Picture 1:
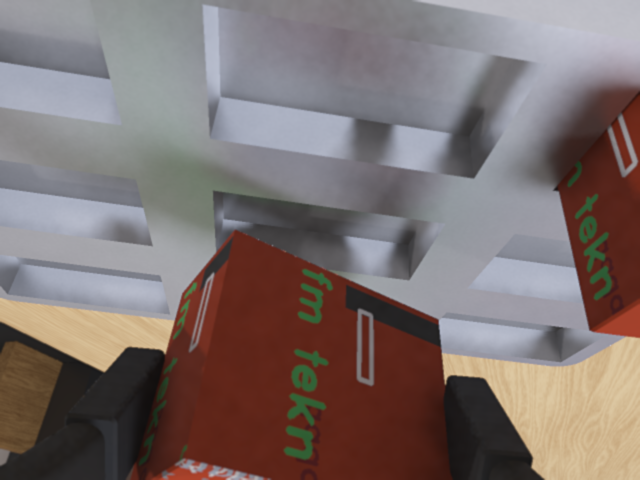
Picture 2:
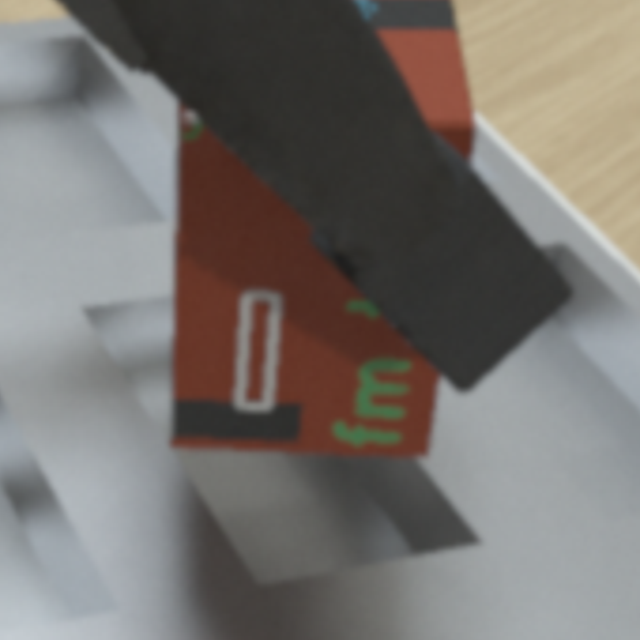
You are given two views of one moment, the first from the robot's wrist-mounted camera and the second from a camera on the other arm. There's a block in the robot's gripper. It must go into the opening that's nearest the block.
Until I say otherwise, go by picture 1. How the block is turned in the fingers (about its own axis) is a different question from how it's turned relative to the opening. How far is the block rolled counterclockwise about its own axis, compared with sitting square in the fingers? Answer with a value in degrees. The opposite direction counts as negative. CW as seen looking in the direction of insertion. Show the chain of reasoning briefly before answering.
Across its leading end, its midline runs from (208, 263) to (398, 340)
Square in the fingers, that would run from (199, 295) to (422, 314)
So it's rolled about 30° clockwise
Final answer: -30
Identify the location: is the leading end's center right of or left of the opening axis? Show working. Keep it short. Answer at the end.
Leading end at (311, 304), opening at (321, 240)
Gap along the axis ≈ 19.1 mm
Pushed straight in, it lands at (317, 236)
Its miss has a component of 4.7 px left
Scale that way ≈ 3.91 px/mm
Offset = 4.7 / 3.91 = 1.2 mm
Final answer: left
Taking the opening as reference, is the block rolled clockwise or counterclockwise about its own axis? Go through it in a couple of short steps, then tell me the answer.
Across its leading end, its midline runs from (208, 263) to (398, 340)
Matched to the opening, that would run from (199, 289) to (420, 319)
So it's rolled about 24° clockwise
Final answer: clockwise
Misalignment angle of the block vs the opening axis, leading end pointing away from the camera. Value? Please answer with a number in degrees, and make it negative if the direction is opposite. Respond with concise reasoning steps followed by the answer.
If it were straight, the block would be seen about 65° from end-on
It's seen about 57° from end-on
Its tail end leans 65 - 57 = 8° toward the camera, so its leading end points away from the camera
Final answer: 8
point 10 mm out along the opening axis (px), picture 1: (319, 274)
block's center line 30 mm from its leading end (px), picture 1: (300, 433)
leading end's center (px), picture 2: (290, 304)
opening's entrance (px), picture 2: (269, 418)
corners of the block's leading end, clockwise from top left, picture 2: (178, 176), (389, 180), (423, 457), (174, 448)
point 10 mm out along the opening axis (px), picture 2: (283, 355)
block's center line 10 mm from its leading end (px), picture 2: (295, 238)
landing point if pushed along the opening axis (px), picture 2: (262, 426)
